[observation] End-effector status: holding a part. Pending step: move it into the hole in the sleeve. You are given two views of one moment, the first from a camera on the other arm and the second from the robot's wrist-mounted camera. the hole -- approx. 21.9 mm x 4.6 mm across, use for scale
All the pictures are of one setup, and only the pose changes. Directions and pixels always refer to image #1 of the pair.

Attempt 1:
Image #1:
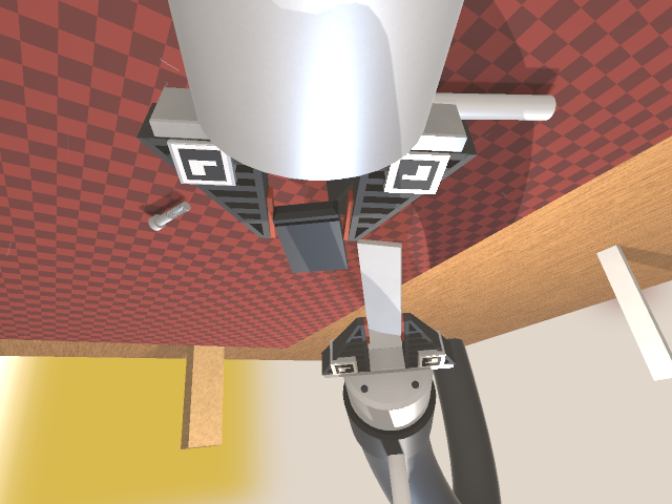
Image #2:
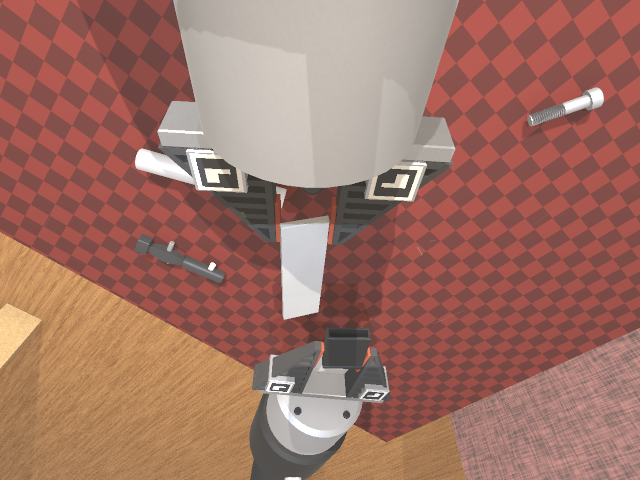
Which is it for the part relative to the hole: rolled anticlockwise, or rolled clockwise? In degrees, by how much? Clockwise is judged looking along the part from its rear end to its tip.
14.6 degrees anticlockwise
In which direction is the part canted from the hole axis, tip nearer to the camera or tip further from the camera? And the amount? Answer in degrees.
5.9 degrees further
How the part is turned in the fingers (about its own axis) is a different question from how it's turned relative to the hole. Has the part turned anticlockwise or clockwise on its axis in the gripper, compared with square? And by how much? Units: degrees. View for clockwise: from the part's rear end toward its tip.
16.1 degrees anticlockwise
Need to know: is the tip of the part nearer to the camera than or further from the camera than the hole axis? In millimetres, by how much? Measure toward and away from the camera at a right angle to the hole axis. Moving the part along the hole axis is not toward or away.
8 mm further
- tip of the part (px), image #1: (379, 242)

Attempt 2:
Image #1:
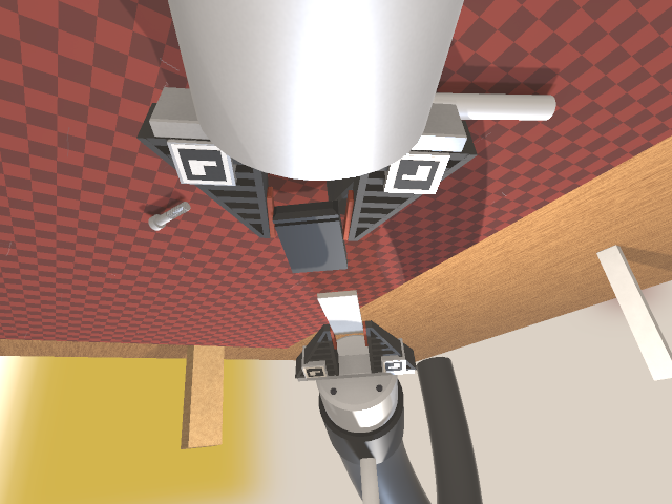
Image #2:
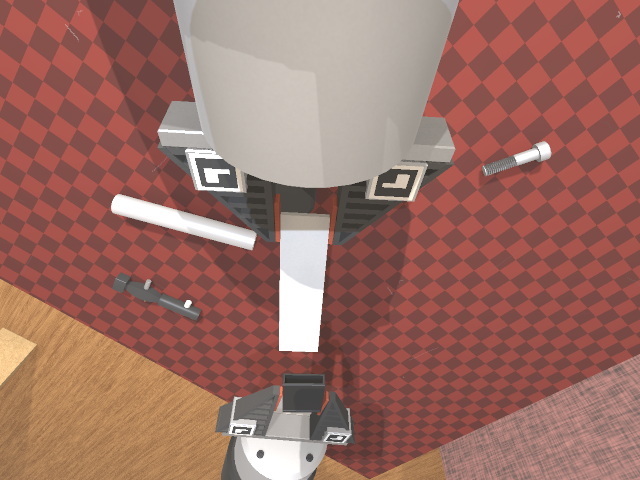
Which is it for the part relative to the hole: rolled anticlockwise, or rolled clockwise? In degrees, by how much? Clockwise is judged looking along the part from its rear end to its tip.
0.9 degrees clockwise
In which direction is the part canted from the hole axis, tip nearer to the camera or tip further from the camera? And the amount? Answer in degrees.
10.3 degrees nearer
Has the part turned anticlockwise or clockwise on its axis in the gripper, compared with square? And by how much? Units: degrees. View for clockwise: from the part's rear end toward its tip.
0.0 degrees
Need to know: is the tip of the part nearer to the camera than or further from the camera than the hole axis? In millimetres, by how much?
0 mm
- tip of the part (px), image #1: (336, 294)

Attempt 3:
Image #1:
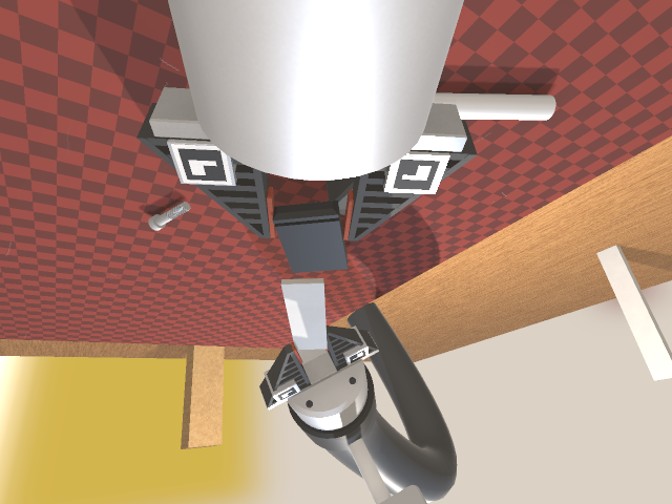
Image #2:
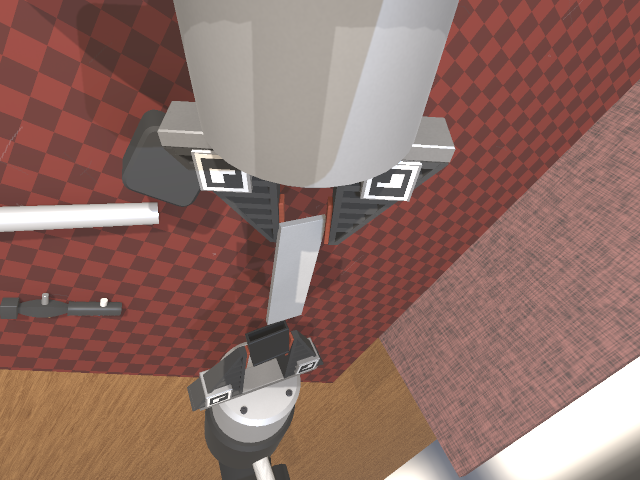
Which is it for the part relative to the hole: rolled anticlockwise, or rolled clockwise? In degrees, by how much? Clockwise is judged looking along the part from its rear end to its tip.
1.0 degrees clockwise
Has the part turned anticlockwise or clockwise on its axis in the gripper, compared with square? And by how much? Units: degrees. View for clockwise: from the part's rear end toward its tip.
24.4 degrees anticlockwise
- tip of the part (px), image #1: (302, 281)
